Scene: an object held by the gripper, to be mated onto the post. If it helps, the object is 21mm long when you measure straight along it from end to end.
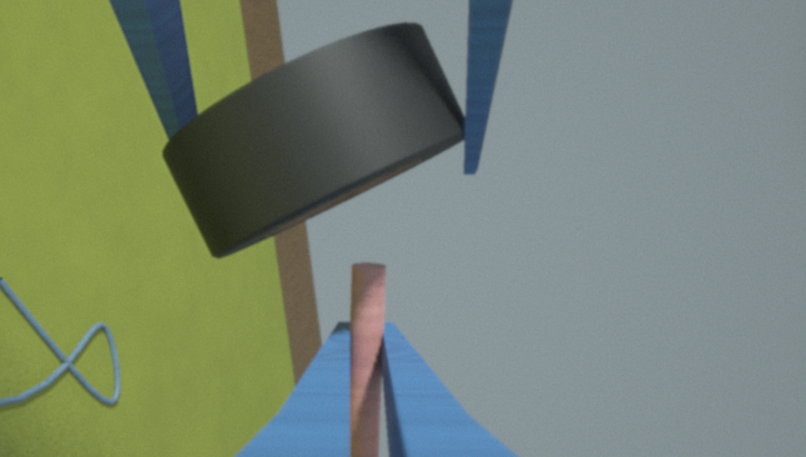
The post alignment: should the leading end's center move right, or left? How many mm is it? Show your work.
Leading end at (343, 199), post at (368, 265)
Gap along the axis ≈ 12.9 mm
Pushed straight on, it lands at (341, 267)
Its miss has a component of 27.5 px left
Scale that way ≈ 5.23 px/mm
Offset = 27.5 / 5.23 = 5.3 mm
Answer: right, 5.3 mm
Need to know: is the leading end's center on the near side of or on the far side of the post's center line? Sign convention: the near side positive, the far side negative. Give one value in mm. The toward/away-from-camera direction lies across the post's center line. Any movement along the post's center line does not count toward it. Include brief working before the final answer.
Leading end at (343, 199), post at (368, 265)
Gap along the axis ≈ 12.9 mm
Pushed straight on, it lands at (341, 267)
Its miss has a component of 2.5 px to the near side
Scale that way ≈ 1.02 px/mm
Offset = 2.5 / 1.02 = 2.5 mm
Answer: 2.5
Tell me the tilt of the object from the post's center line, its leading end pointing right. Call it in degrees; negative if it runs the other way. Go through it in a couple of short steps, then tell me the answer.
Leading end at (343, 199)
20 mm back along its center line: (295, 100)
If it were straight, that would be at (345, 87)
The difference has a component of 50.7 px left
At about 5.49 px/mm, that's 50.7 / 5.49 = 9.2 mm
Its tail end leans asin(9.2 / 20) = 27° that way, so its leading end points right
Answer: 27
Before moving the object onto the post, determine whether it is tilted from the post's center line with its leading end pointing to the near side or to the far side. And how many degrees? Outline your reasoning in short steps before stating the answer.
If it were straight, the object would be seen about 84° from end-on
It's seen about 92° from end-on
Its tail end leans 92 - 84 = 8° to the far side, so its leading end points to the near side
Answer: near side, 8 degrees
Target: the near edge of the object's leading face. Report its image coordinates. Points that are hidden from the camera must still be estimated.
(330, 198)
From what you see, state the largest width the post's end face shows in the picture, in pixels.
35 px
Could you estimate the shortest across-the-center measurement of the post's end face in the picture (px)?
7 px
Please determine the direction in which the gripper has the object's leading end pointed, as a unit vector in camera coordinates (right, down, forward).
[0.44, 0.90, 0.06]
